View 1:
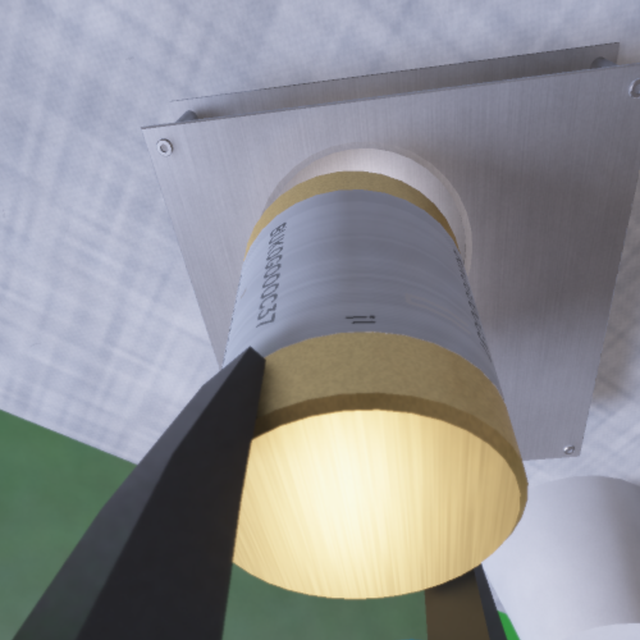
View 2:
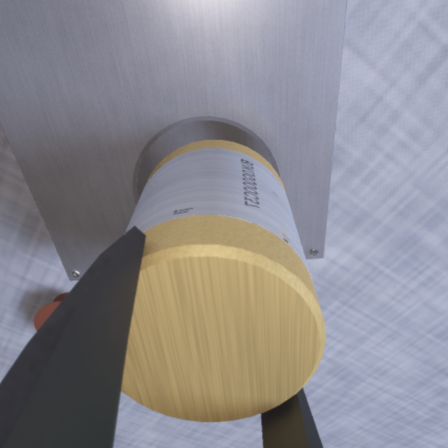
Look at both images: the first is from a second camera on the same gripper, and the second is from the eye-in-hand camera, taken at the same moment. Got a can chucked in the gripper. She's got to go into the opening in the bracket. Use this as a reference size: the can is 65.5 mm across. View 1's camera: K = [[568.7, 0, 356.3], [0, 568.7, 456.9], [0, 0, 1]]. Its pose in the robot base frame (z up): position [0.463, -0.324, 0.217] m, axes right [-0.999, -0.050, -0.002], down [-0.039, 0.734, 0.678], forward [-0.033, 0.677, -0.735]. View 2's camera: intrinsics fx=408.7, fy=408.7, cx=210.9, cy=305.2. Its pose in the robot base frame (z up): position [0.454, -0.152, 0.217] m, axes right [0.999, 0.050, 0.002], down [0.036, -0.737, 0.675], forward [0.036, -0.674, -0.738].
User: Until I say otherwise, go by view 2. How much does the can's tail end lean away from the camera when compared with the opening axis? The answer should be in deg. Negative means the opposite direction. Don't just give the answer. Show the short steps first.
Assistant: Leading end at (214, 213)
50 mm back along its center line: (211, 272)
If it were straight, that would be at (215, 283)
The difference has a component of 10.0 px closer to the camera
At about 2.18 px/mm, that's 10.0 / 2.18 = 4.6 mm
Its tail end leans asin(4.6 / 50) = 5° that way, so its leading end points farther from the camera
Final answer: -5
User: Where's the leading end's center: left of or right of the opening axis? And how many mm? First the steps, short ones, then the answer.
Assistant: Leading end at (214, 213), opening at (206, 193)
Gap along the axis ≈ 16.8 mm
Pushed straight in, it lands at (214, 195)
Its miss has a component of 7.6 px right
Scale that way ≈ 2.07 px/mm
Offset = 7.6 / 2.07 = 3.7 mm
Final answer: 3.7 mm right
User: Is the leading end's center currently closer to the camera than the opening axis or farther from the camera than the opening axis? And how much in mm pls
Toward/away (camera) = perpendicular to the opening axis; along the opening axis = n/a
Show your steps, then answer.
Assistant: View 2: leading end at (214, 213), opening at (206, 193)
View 1: leading end at (352, 279), opening at (363, 260)
Let g be the gap along the axis, d the offset away from view 2's camera, and s the offset to the right in view 2
s ≈ 3.7 mm
In view 2 it looks 8.8 mm out along the axis: 0.45 g + 0.89 d - 0.02 s = 8.8
In view 1 it looks 5.3 mm out along the axis: 0.4 g - 0.92 d - 0.02 s = 5.3
Solving: g = 16.8 mm, d = 1.5 mm
Final answer: 1.5 mm farther
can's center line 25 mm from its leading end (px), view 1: (354, 327)
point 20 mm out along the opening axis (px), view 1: (364, 288)
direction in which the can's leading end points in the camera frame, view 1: [-0.03, -0.74, 0.67]
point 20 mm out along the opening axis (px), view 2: (206, 214)
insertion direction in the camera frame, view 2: [0.00, -0.67, 0.74]
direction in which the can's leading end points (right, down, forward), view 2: [0.03, -0.60, 0.80]
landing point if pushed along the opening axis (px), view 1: (352, 256)
